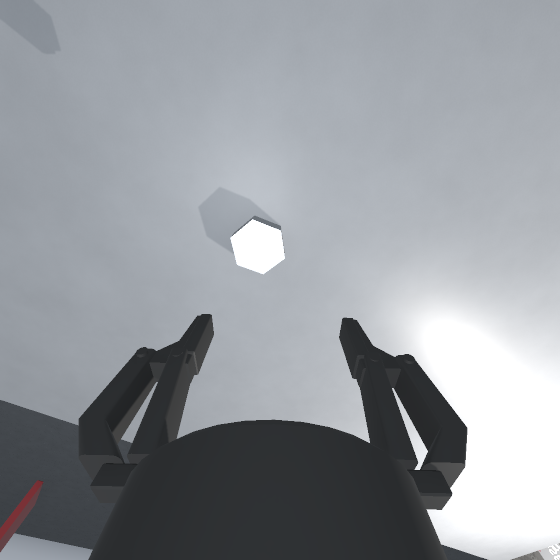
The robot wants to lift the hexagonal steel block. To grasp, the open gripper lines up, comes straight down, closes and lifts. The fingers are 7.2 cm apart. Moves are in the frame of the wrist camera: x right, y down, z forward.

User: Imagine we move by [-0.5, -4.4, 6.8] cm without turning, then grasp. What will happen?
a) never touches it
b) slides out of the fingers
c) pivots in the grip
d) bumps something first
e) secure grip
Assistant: e

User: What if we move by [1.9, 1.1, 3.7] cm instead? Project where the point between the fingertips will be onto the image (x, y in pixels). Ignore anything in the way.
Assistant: [303, 330]

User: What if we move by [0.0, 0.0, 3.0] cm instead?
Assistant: [277, 317]

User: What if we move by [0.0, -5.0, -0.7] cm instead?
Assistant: [276, 235]

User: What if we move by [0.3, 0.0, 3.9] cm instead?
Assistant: [281, 315]
